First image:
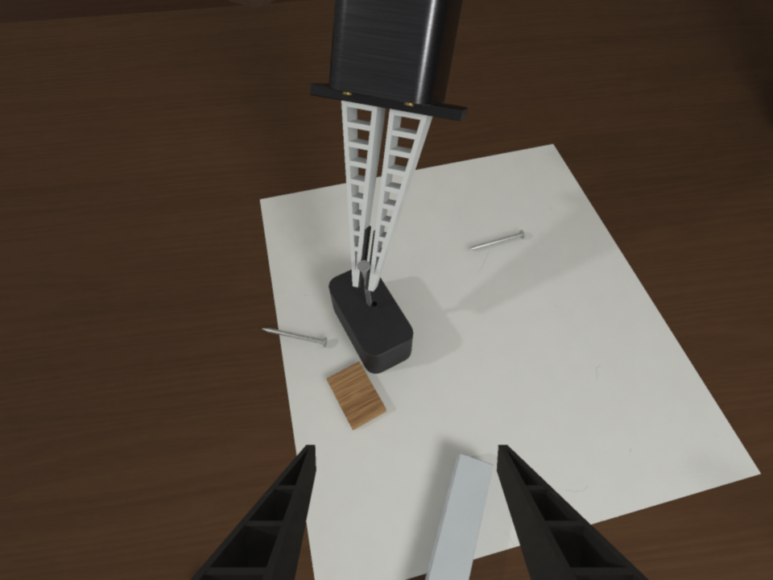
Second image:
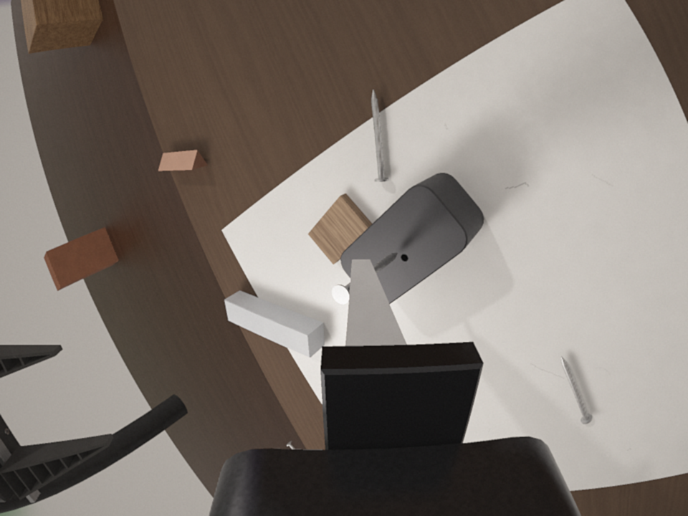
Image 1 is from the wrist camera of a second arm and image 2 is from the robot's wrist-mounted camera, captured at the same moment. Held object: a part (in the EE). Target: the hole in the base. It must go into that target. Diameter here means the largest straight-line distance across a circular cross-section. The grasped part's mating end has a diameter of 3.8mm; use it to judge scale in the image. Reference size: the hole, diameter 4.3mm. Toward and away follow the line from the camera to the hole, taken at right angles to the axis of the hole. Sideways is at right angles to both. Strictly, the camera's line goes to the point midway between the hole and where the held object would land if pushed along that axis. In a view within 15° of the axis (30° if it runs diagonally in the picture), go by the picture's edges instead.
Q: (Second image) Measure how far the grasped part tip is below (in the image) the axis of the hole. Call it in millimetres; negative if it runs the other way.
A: -4.3
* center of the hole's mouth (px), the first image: (374, 303)
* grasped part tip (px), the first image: (369, 306)
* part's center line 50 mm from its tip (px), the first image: (364, 267)
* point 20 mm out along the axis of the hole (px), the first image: (373, 289)
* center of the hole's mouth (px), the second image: (404, 257)
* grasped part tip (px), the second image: (397, 253)
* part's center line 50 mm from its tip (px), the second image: (343, 292)
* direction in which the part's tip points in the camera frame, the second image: [0.55, -0.33, 0.77]
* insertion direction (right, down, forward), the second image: [0.55, -0.37, 0.75]
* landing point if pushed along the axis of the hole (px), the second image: (398, 252)
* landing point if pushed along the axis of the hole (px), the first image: (369, 307)
